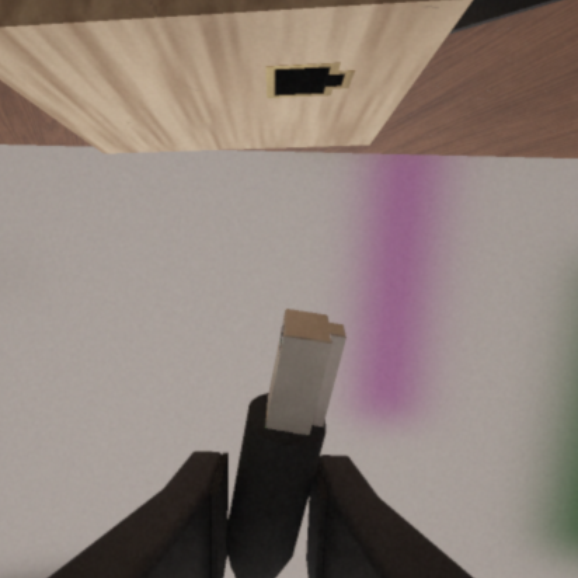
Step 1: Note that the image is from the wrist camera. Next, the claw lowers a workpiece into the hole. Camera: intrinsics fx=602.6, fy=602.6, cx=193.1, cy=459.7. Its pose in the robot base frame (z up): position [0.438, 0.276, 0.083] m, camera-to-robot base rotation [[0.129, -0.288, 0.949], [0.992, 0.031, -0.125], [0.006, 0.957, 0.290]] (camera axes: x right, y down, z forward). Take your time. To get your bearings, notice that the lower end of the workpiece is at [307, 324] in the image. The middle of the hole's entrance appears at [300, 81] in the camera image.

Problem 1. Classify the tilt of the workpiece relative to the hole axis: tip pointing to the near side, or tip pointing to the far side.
Near side
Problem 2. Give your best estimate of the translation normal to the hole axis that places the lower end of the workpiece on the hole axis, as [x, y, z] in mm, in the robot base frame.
[6.6, -2.2, 0.0]
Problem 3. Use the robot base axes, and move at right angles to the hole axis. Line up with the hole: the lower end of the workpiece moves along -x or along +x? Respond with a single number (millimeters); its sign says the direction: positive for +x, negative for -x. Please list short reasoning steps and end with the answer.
Move right ≈ -2.4 mm, along [-0.04, 1.00, 0.00]
Move to the far side ≈ 6.5 mm, along [1.00, 0.04, 0.00]
x: -2.4 × -0.04 + 6.5 × 1.0 = 6.6 mm
So: 6.6
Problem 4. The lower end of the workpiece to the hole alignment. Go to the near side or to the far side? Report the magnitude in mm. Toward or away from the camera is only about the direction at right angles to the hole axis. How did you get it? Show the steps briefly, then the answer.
Tip at [307, 324], hole at [300, 81]
Gap along the axis ≈ 32.5 mm
Pushed straight in, it lands at [319, 65]
Its miss has a component of 15.5 px to the near side
Scale that way ≈ 2.37 px/mm
Offset = 15.5 / 2.37 = 6.5 mm
So: 6.5 mm to the far side
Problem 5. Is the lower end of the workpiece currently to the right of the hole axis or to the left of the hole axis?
Right
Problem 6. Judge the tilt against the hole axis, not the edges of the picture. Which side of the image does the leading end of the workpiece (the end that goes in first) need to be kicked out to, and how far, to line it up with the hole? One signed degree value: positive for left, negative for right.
9°
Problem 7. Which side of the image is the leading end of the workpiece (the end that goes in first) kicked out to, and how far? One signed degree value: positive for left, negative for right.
-9°
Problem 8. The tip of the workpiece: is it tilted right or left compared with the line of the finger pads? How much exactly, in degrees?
9° right
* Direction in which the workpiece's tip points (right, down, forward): [0.11, -0.83, -0.54]
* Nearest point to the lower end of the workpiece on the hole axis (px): [291, 320]
